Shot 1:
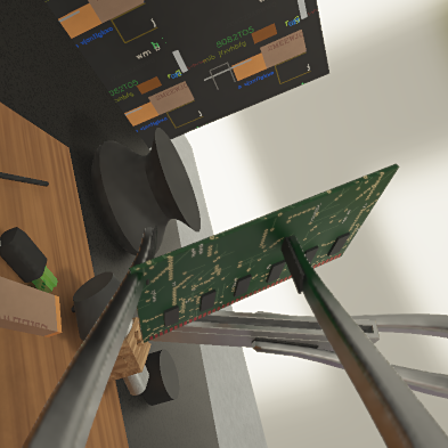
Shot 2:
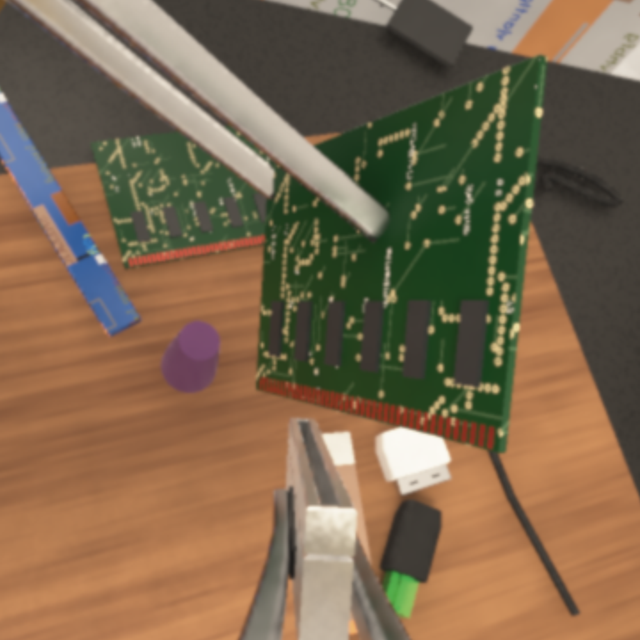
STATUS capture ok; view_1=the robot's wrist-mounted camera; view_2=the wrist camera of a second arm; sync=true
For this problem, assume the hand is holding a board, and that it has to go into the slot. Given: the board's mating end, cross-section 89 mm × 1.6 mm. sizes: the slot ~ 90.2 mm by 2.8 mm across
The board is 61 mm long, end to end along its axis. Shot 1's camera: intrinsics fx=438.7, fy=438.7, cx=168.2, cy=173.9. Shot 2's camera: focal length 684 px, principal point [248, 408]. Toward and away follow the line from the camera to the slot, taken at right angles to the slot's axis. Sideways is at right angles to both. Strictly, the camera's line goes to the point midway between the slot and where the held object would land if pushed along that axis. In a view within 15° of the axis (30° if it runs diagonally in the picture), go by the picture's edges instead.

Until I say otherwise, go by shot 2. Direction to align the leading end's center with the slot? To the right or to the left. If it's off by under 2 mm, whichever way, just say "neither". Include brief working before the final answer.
Leading end at [347, 413], slot at [312, 448]
Gap along the axis ≈ 7.5 mm
Pushed straight in, it lands at [345, 447]
Its miss has a component of 33.0 px to the right
Scale that way ≈ 4.65 px/mm
Offset = 33.0 / 4.65 = 7.1 mm
Answer: Left
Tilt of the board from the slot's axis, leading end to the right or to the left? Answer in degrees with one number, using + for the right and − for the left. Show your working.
Leading end at [347, 413]
50 mm back along its center line: [365, 176]
If it were straight, that would be at [363, 176]
The difference has a component of 2.1 px to the right
At about 4.83 px/mm, that's 2.1 / 4.83 = 0.4 mm
Its rear end leans asin(0.4 / 50) = 0° that way
Answer: 0
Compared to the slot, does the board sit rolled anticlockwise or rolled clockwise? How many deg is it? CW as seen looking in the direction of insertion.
Anticlockwise, 27°
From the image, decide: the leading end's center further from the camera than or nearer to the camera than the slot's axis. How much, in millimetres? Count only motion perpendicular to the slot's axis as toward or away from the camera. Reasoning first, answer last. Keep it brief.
Shot 2: leading end at [347, 413], slot at [312, 448]
Shot 1: leading end at [247, 295], slot at [257, 321]
Let g be the gap along the axis, d the offset away from shot 2's camera, and s the offset to the right in shot 2
s ≈ 7.1 mm
In shot 2 it looks 8.3 mm out along the axis: 0.98 g + 0.18 d = 8.3
In shot 1 it looks -7.2 mm across the axis (right is positive): -0.94 d - 0.33 s = -7.2
Solving: g = 7.5 mm, d = 5.2 mm
Answer: Further, 5.2 mm
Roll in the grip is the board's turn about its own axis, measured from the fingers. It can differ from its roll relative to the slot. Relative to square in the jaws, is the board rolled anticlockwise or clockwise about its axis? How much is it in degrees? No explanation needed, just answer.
Anticlockwise, 27°
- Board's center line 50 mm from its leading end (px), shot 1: [268, 231]
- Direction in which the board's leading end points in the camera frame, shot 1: [0.01, 0.61, 0.79]
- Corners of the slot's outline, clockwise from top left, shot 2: [298, 419], [308, 420], [339, 502], [320, 501]
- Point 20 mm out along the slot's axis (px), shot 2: [318, 355]
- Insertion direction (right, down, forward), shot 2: [-0.05, 0.99, 0.13]
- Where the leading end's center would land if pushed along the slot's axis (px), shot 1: [245, 302]
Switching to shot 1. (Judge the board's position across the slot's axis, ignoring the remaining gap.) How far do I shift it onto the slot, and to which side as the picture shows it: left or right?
6.9 mm to the right
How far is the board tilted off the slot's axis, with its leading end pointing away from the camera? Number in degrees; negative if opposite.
-1
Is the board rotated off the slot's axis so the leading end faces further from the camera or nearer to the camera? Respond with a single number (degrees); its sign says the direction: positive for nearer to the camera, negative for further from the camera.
1
